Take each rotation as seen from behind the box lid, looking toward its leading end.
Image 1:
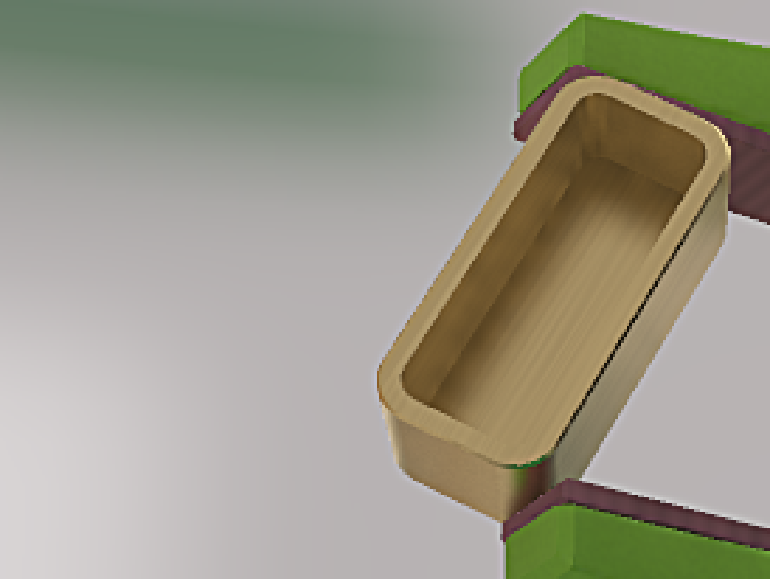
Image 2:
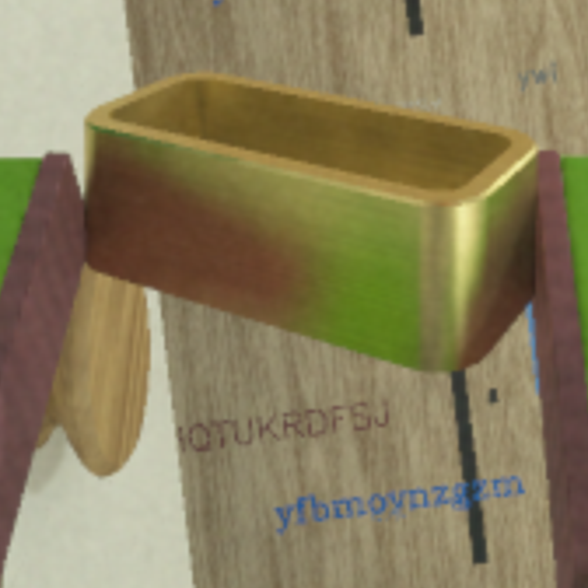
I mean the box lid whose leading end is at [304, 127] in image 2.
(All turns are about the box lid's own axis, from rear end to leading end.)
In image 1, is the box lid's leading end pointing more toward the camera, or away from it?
toward

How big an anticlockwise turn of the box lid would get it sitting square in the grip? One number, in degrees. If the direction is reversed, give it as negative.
-28

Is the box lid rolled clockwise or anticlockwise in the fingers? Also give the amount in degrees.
anticlockwise, 28°
